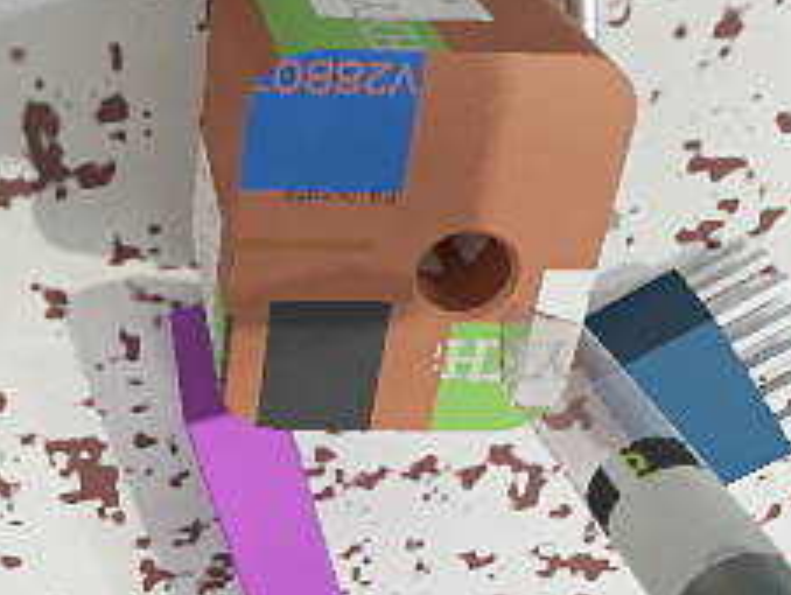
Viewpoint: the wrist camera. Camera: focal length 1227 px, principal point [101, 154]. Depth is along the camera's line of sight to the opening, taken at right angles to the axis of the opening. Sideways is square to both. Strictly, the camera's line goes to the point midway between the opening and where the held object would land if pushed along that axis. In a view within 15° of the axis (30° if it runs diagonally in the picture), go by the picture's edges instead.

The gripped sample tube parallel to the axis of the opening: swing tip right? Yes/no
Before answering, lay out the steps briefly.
Tip at [510, 313]
50 mm back along its center line: [706, 565]
If it were straight, that would be at [659, 584]
The difference has a component of 50.5 px right
At about 9.67 px/mm, that's 50.5 / 9.67 = 5.2 mm
Its rear end leans asin(5.2 / 50) = 6° that way, so its tip points left
=> yes
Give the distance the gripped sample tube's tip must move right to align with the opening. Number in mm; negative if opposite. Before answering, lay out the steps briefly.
Tip at [510, 313], opening at [465, 276]
Gap along the axis ≈ 12.1 mm
Pushed straight in, it lands at [484, 266]
Its miss has a component of 21.3 px right
Scale that way ≈ 6.72 px/mm
Offset = 21.3 / 6.72 = 3.2 mm
=> -3.2
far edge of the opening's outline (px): [483, 309]
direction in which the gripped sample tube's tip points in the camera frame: [-0.12, -0.42, 0.90]
